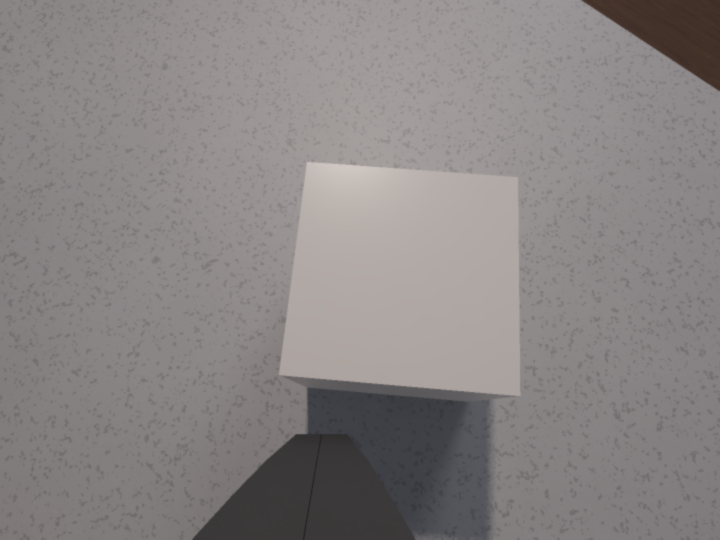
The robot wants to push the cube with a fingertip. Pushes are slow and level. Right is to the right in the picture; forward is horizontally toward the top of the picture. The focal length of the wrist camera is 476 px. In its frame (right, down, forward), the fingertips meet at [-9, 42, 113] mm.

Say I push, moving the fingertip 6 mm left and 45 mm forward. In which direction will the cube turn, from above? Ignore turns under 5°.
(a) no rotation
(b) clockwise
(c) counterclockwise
b

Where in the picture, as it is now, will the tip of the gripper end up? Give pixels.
[302, 265]

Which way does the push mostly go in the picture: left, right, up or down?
up

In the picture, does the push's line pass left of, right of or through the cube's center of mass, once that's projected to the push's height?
Left of it
